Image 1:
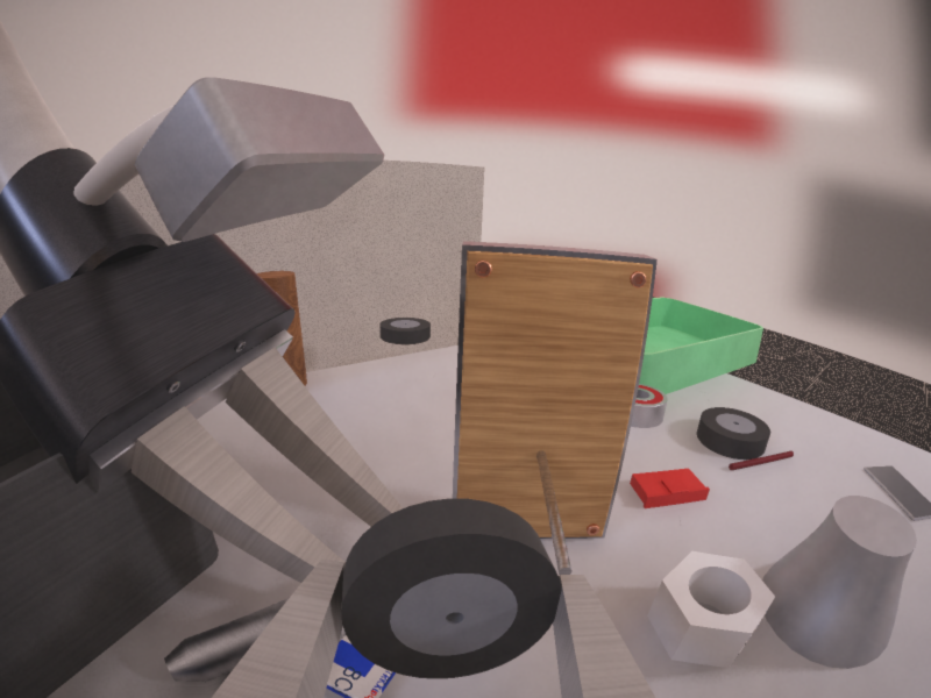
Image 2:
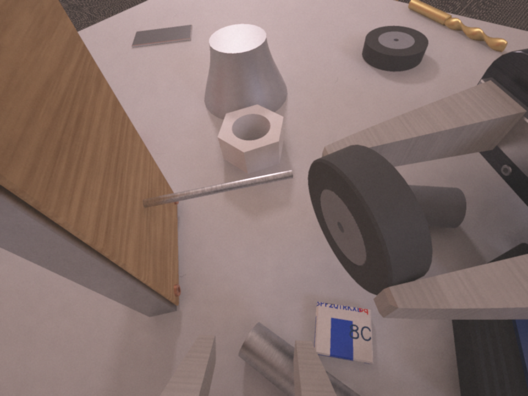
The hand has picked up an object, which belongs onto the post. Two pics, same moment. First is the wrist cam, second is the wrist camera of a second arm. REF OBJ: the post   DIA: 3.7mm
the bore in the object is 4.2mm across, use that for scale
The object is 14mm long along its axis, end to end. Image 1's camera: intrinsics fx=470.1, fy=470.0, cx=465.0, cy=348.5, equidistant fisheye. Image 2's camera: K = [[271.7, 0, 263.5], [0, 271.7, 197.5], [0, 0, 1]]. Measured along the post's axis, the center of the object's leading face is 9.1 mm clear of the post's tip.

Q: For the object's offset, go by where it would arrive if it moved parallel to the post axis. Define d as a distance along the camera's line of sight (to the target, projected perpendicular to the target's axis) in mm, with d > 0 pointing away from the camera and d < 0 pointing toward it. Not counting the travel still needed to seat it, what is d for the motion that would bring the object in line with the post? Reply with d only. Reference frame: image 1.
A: 10.1
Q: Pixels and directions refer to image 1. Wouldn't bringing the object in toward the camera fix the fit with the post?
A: No
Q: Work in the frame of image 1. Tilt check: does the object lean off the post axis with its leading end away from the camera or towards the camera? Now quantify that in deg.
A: Away, 1°
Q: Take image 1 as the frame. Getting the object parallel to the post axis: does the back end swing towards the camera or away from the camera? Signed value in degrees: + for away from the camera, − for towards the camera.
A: 1
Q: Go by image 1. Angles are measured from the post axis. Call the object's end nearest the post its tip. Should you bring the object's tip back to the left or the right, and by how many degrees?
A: The right, 12°
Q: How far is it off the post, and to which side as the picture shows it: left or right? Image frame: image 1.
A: 30.8 mm to the left
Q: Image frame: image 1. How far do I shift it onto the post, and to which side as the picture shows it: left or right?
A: 30.8 mm to the right
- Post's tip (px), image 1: [565, 572]
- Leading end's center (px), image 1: [446, 578]
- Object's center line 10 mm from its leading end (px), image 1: [452, 607]
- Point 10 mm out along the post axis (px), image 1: [570, 598]
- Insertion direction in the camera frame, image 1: [0.03, -0.32, 0.95]
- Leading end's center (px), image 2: [340, 227]
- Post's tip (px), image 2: [292, 173]
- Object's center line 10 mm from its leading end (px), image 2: [365, 216]
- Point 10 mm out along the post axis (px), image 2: [314, 169]
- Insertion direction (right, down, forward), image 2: [-0.98, 0.20, -0.05]
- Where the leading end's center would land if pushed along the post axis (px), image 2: [315, 232]
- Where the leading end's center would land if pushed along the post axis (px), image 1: [448, 554]
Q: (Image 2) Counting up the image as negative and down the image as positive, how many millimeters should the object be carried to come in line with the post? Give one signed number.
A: -23.9 mm
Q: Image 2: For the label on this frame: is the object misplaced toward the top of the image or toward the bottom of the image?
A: Bottom
